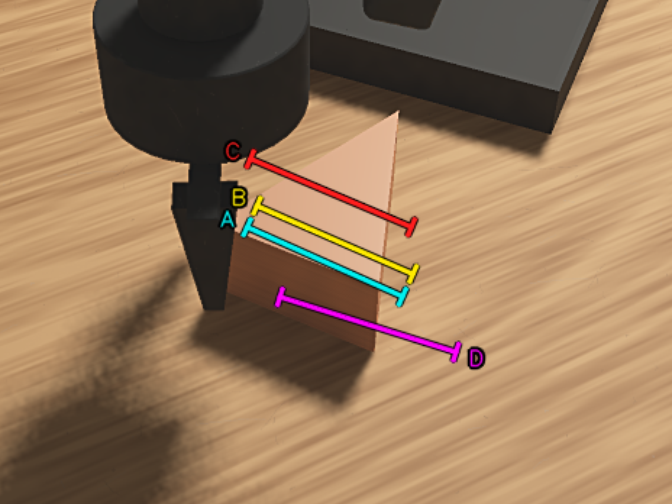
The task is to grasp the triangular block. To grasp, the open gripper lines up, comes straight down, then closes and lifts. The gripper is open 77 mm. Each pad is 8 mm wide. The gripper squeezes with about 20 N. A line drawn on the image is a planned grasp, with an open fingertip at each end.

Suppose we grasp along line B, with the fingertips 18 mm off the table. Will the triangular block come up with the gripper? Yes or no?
Yes
